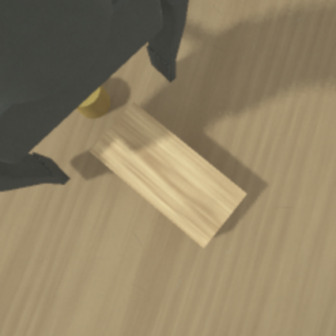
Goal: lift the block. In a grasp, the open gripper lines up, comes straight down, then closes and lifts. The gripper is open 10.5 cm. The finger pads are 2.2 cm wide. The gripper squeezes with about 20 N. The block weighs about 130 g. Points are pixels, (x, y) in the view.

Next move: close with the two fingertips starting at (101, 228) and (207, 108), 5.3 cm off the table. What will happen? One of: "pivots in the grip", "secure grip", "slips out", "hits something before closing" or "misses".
misses
